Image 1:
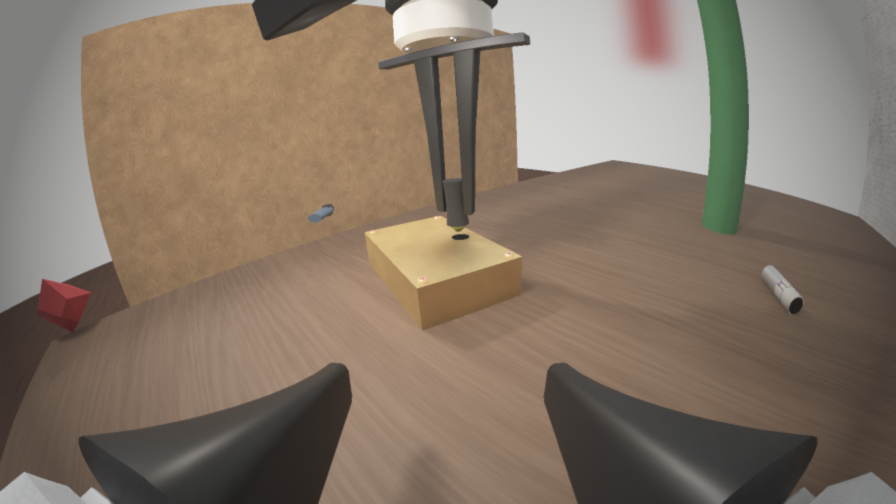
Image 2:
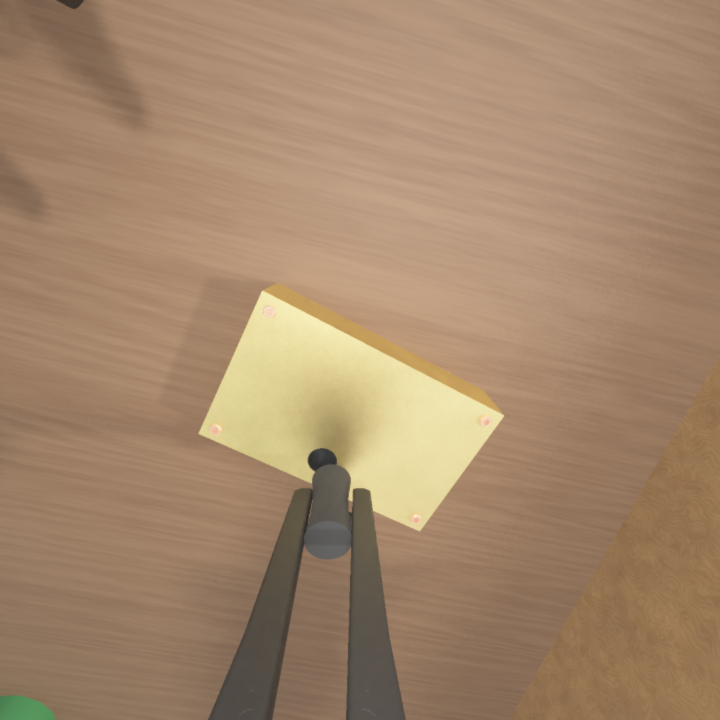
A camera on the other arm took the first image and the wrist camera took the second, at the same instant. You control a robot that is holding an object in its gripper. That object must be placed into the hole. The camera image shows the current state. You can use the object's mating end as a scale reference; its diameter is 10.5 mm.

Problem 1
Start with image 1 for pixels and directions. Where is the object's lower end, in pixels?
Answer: (458, 230)
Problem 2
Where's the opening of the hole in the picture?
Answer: (460, 236)
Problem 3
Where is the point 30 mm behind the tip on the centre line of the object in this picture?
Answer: (454, 188)
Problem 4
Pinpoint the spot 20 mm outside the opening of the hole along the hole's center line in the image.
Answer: (459, 208)
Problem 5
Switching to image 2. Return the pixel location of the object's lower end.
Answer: (332, 473)
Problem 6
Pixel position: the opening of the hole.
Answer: (322, 461)
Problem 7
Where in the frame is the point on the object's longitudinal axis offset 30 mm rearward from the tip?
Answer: (328, 527)
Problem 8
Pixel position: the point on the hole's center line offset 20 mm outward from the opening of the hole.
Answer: (316, 492)
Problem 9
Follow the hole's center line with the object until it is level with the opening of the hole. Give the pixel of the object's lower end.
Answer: (332, 469)
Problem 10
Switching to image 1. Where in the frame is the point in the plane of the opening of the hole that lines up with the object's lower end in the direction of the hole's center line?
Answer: (458, 234)
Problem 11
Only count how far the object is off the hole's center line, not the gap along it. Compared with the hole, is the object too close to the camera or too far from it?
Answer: Too far
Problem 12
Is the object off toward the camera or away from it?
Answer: away
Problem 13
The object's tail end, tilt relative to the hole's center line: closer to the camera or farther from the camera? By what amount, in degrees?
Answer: farther, 1°
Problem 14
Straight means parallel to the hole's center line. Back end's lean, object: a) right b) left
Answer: b
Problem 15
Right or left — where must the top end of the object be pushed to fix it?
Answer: It must be pushed to the right.
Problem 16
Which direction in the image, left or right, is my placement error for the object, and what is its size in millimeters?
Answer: Left, 1.2 mm
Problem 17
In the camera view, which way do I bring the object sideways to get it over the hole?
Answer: To the right
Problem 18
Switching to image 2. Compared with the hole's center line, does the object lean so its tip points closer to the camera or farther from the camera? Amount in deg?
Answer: 0°
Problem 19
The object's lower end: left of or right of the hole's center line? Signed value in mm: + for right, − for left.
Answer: 4.8
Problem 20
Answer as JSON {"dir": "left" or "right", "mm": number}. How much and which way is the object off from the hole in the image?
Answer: {"dir": "right", "mm": 4.8}
